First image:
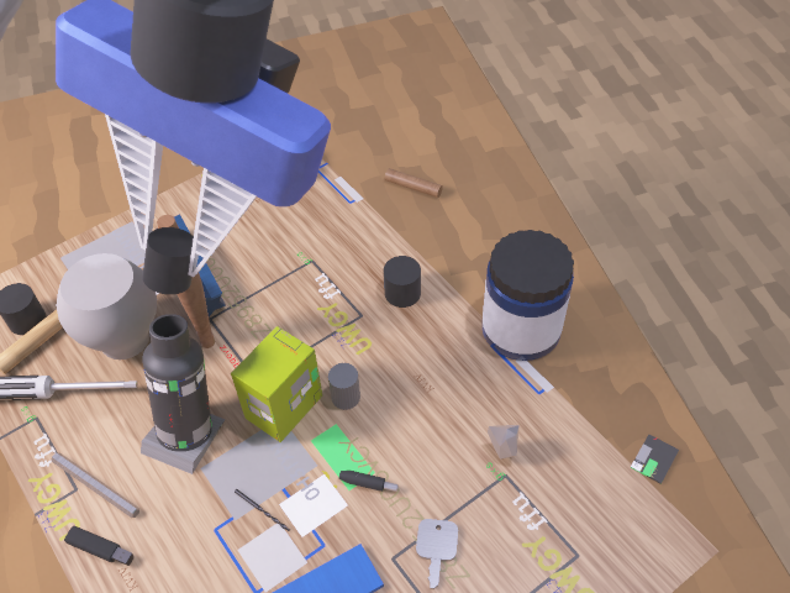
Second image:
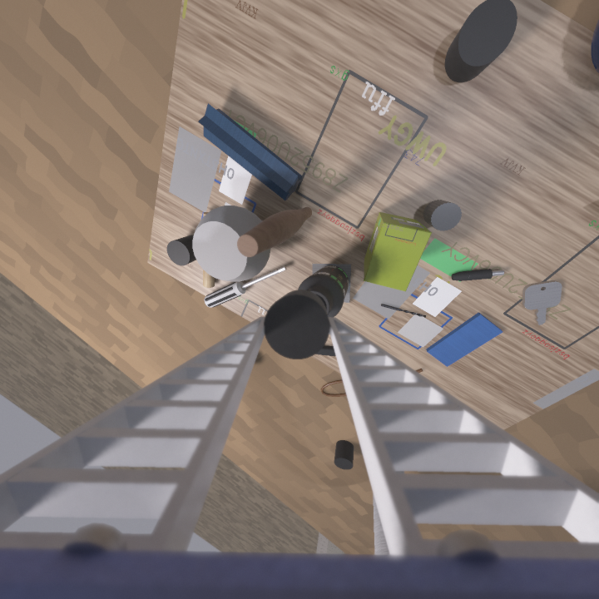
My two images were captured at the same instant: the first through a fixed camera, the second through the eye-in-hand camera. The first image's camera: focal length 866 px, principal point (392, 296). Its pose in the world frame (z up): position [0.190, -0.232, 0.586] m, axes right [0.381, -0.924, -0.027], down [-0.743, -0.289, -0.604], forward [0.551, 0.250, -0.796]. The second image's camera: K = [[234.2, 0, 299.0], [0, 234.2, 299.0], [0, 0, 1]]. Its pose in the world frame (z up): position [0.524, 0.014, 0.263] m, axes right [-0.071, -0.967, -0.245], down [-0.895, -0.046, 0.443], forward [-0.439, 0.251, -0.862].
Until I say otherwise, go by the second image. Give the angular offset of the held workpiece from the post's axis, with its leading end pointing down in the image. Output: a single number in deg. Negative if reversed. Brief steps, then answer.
Leading end at (300, 315)
30 mm back along its center line: (296, 327)
If it were straight, that would be at (285, 334)
The difference has a component of 7.6 px up in the image
At about 1.97 px/mm, that's 7.6 / 1.97 = 3.9 mm
Its back end leans asin(3.9 / 30) = 7° that way, so its leading end points down in the image
Final answer: +7

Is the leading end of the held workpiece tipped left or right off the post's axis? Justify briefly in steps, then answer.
Leading end at (300, 315)
30 mm back along its center line: (296, 327)
If it were straight, that would be at (285, 334)
The difference has a component of 10.7 px right
At about 2.02 px/mm, that's 10.7 / 2.02 = 5.3 mm
Its back end leans asin(5.3 / 30) = 10° that way, so its leading end points left
Final answer: left

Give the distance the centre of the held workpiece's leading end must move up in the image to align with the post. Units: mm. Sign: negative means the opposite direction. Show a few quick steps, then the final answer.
Leading end at (300, 315), post at (312, 307)
Gap along the axis ≈ 37.6 mm
Pushed straight on, it lands at (313, 300)
Its miss has a component of 6.7 px up in the image
Scale that way ≈ 1.28 px/mm
Offset = 6.7 / 1.28 = 5.2 mm
Final answer: -5.2
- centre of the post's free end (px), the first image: (168, 326)
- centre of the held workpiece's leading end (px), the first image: (166, 279)
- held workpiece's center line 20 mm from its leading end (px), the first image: (170, 255)
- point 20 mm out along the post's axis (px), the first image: (165, 304)
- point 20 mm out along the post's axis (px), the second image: (307, 315)
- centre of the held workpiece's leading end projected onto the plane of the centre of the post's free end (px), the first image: (173, 321)
